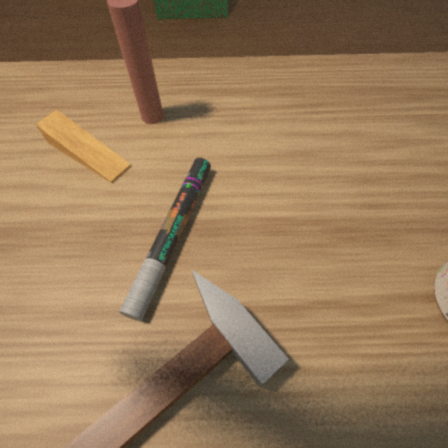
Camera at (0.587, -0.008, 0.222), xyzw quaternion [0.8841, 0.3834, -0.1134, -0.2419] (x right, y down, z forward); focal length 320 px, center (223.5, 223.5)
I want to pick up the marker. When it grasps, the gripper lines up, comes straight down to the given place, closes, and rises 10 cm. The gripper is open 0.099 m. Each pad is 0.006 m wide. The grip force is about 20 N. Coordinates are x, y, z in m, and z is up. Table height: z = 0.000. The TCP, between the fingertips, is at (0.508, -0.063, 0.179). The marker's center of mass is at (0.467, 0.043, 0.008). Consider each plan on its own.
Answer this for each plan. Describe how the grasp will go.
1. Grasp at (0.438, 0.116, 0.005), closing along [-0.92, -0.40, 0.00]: The fingers miss it, and close on air.
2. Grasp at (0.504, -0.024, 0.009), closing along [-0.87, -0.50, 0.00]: A finger hits the hammer on the way in.
